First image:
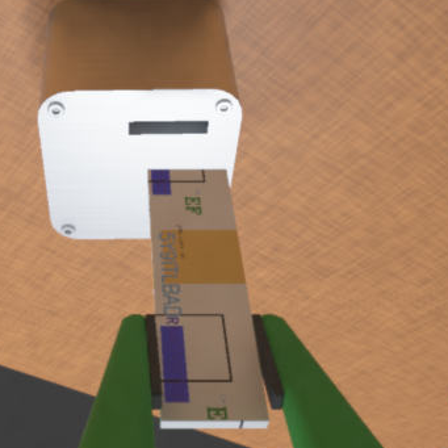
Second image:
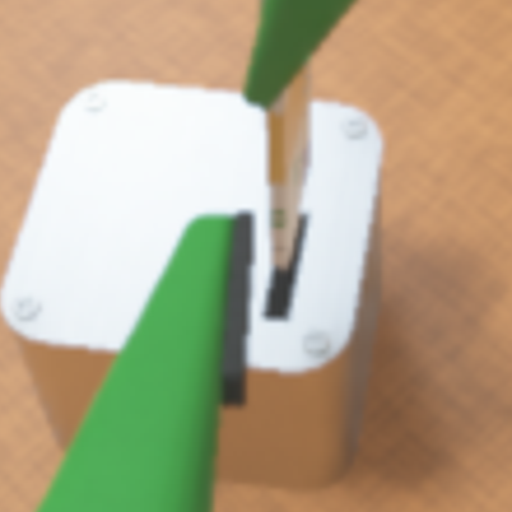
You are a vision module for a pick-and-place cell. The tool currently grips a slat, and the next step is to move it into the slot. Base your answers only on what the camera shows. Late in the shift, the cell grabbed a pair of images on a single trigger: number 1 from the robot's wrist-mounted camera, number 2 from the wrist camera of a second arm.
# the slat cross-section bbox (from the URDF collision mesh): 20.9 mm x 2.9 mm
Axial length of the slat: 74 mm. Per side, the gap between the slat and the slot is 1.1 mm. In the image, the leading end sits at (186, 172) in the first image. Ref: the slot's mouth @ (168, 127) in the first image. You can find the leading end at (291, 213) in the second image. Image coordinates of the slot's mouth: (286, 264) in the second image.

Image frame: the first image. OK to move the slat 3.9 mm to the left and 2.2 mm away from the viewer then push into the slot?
No. Tilt the slat's back end 2 degrees away from the viewer, pivoting on its leading end. Then make that move, and guide it straight in.
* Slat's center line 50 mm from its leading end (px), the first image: (203, 325)
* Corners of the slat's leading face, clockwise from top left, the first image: (147, 168), (226, 168), (225, 176), (146, 176)
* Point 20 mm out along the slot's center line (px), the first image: (172, 176)
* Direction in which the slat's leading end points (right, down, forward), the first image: [0.00, -0.75, 0.66]
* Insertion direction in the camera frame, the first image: [0.00, -0.78, 0.63]
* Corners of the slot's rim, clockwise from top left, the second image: (283, 209), (311, 212), (289, 322), (260, 319)
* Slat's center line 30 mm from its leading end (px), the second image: (288, 97)
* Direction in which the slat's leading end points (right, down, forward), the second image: [-0.01, 0.63, 0.77]
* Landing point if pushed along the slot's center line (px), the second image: (297, 283)
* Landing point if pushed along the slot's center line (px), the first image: (181, 120)
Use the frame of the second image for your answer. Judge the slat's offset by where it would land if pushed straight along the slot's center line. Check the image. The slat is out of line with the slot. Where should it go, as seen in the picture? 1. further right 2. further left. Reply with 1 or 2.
2
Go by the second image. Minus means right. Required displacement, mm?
1.7 mm
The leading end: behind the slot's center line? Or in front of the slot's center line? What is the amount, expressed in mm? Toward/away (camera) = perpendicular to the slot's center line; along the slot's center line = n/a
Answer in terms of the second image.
In front, 4.2 mm
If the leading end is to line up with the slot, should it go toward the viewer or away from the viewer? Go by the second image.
Away
